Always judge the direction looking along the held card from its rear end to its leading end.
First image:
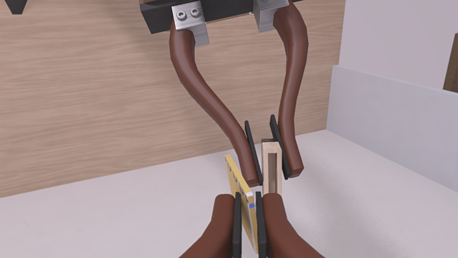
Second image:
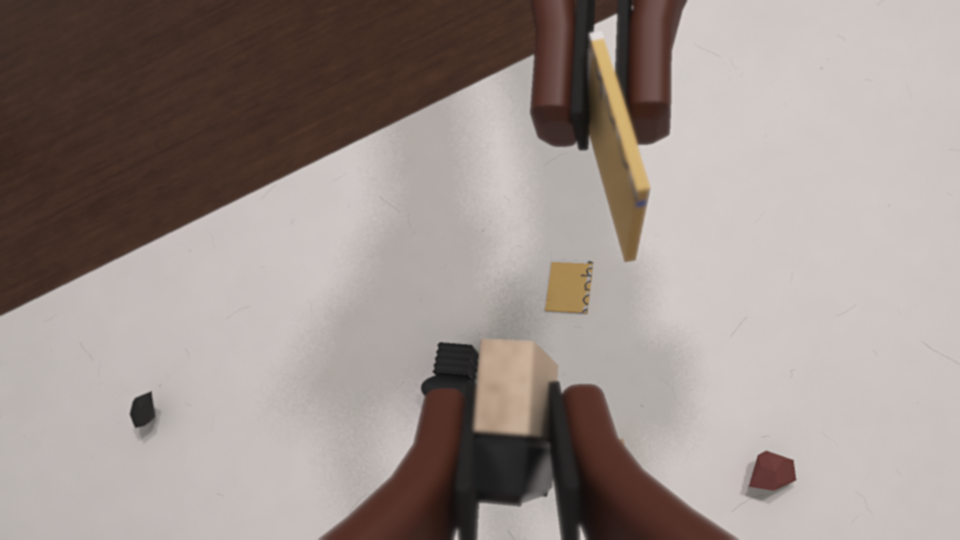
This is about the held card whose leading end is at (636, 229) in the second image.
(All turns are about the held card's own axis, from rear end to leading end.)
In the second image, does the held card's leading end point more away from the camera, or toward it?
toward

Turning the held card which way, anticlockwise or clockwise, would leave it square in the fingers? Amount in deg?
6 degrees clockwise

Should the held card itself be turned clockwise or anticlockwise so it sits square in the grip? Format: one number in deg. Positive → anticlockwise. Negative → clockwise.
-6
